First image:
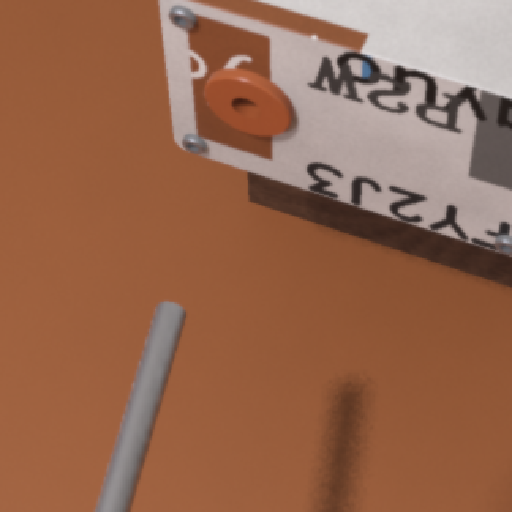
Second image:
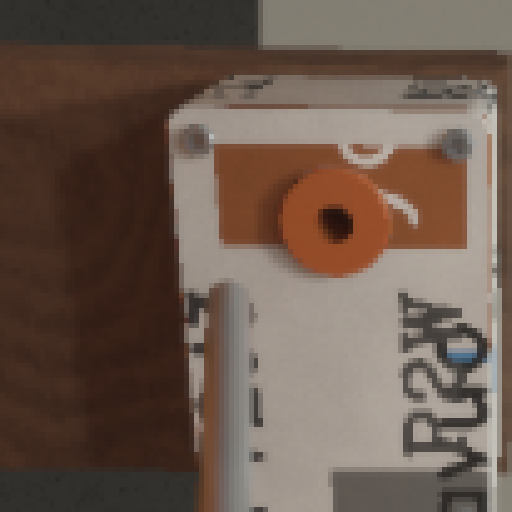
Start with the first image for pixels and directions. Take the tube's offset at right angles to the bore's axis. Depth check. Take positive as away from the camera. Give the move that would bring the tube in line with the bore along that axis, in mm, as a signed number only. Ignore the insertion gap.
-9.3
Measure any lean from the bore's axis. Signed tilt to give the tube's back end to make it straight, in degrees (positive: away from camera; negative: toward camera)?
+12°
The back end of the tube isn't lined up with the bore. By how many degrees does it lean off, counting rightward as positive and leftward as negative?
+7°
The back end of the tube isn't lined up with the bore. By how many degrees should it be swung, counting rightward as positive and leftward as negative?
-7°
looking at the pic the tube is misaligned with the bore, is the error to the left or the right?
to the right
